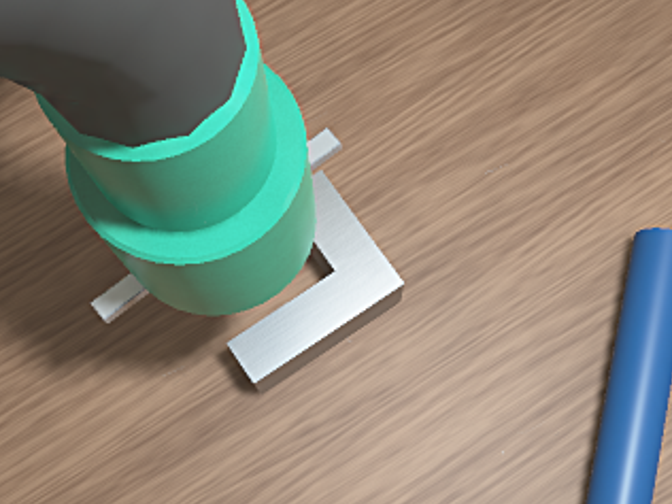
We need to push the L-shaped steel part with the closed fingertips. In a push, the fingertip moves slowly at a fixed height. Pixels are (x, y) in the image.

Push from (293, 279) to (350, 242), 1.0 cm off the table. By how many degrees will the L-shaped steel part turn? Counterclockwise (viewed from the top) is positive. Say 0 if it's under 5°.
-17

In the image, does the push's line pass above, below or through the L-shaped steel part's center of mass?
Above it

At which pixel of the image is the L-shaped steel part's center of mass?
(321, 289)

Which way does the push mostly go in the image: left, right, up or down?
right
